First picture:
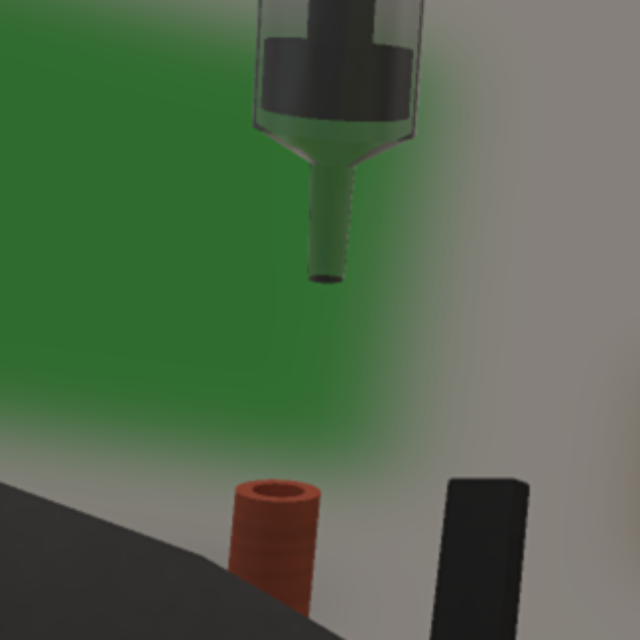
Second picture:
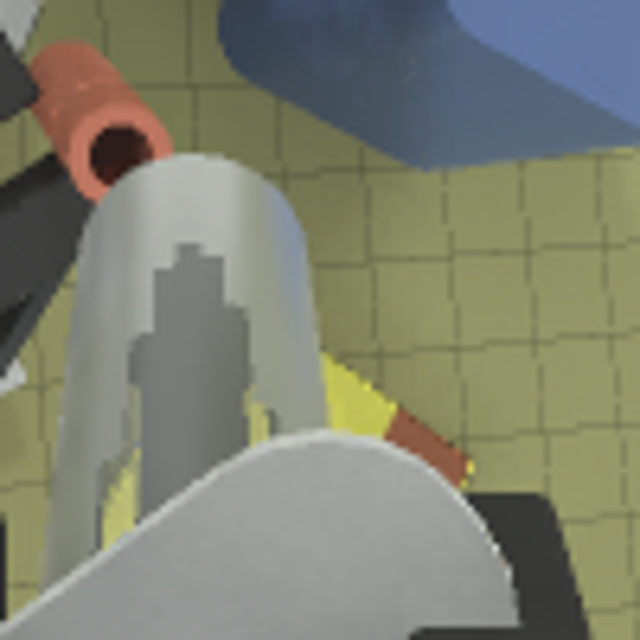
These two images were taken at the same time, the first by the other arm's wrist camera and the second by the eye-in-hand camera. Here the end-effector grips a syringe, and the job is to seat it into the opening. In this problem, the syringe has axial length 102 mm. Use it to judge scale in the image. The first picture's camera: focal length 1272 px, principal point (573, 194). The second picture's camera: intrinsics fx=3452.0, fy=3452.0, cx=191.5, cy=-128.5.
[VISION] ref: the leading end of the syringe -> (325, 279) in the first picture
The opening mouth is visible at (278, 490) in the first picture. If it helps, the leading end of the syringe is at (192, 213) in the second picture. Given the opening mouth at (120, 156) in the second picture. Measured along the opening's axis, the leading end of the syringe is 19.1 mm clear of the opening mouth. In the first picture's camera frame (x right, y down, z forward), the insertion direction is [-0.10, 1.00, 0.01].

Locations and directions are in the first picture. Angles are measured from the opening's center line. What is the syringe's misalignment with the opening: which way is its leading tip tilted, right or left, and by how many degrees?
Right, 2 degrees
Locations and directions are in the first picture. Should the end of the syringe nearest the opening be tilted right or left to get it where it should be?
left
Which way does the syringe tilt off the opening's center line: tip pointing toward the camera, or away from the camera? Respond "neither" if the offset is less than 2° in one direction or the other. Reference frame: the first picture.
Away
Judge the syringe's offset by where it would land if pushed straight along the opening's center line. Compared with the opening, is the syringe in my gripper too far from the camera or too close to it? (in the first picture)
It's too far from the camera.
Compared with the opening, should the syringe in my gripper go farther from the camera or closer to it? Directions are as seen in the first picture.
It should go closer to the camera.
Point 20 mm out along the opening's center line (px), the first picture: (299, 268)
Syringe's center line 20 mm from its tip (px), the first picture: (338, 59)
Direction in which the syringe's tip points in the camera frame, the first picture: [-0.09, 0.98, 0.16]
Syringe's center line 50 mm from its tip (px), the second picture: (194, 446)
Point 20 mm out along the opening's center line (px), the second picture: (154, 203)
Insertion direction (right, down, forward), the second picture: [-0.13, -0.07, 0.99]
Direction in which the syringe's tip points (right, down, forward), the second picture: [0.00, -0.15, 0.99]
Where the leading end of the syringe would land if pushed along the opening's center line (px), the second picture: (156, 167)
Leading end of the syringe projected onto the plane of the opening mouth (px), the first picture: (306, 487)
